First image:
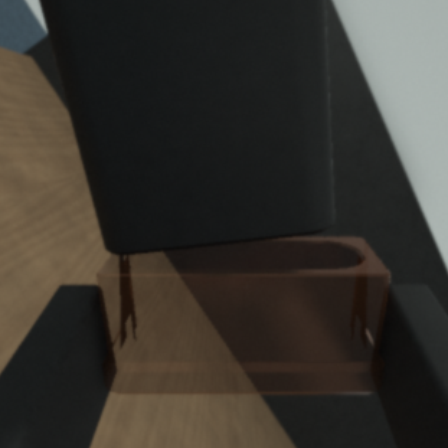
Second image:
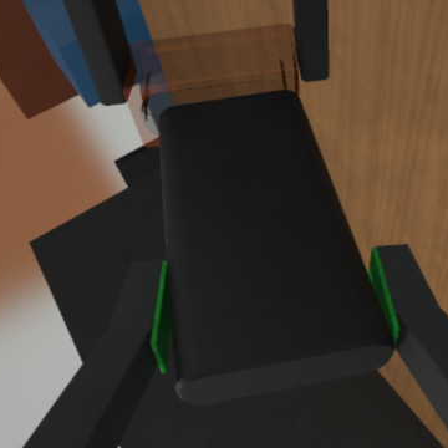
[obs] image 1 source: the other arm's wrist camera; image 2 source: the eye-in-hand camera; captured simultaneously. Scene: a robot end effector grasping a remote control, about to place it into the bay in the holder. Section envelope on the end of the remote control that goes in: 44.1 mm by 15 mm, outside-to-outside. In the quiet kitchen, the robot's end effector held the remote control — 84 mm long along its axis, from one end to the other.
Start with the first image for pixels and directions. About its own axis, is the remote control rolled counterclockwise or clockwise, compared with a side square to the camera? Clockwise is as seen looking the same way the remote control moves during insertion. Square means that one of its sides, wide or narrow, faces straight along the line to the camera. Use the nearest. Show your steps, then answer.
Across its leading end, its midline runs from (114, 247) to (329, 223)
Square to the camera, that would run from (110, 252) to (326, 219)
So it's rolled about 8° clockwise
=> clockwise
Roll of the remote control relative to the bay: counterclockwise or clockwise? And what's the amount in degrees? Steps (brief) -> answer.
Across its leading end, its midline runs from (114, 247) to (329, 223)
Matched to the bay, that would run from (112, 249) to (328, 221)
So it's rolled about 3° clockwise
=> 3° clockwise
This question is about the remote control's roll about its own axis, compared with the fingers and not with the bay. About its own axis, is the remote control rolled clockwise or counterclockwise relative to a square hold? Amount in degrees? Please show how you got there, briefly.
Across its leading end, its midline runs from (114, 247) to (329, 223)
Square in the fingers, that would run from (114, 247) to (329, 223)
So it's rolled about 0°
=> 0°
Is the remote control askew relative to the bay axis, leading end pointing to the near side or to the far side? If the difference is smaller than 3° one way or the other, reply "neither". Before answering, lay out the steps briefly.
If it were straight, the remote control would be seen about 74° from end-on
It's seen about 75° from end-on
Its back end leans 75 - 74 = 1° to the far side, so its leading end points to the near side
=> neither
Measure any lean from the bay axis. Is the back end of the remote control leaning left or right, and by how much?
Left, 7°
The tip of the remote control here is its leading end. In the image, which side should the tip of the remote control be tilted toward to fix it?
Left
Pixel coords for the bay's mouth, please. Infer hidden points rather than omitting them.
(243, 253)
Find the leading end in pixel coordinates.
(219, 235)
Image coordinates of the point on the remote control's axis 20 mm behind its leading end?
(202, 124)
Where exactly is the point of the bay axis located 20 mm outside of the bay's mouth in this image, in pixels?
(243, 145)
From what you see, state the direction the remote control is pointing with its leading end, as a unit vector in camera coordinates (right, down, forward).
[0.13, 0.89, 0.44]
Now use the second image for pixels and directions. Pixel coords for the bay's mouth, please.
(215, 110)
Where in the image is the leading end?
(230, 116)
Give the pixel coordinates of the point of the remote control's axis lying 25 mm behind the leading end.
(242, 171)
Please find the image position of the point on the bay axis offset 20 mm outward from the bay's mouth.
(214, 153)
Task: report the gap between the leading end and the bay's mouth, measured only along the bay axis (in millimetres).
3.6
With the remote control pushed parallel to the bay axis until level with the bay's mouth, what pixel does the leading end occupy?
(230, 109)
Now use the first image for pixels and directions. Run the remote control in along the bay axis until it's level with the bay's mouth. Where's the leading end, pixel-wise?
(219, 253)
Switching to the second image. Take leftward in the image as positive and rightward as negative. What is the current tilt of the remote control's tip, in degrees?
7°
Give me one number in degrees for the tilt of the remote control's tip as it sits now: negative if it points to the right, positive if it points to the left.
+7°
